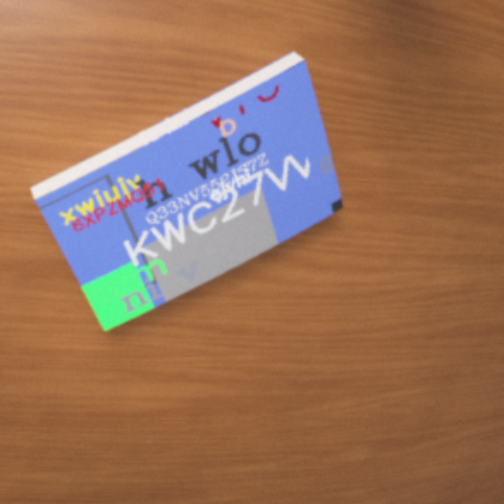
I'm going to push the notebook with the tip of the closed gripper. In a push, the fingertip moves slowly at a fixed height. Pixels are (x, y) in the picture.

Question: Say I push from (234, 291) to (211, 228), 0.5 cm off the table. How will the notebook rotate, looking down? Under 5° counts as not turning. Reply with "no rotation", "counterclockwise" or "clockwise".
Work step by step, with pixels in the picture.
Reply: In the picture, it goes mostly up.
The center of mass is at (199, 199).
The push's line passes through the center of mass.
Pushing up, through the center of mass, slides it with almost no turn.
Answer: no rotation
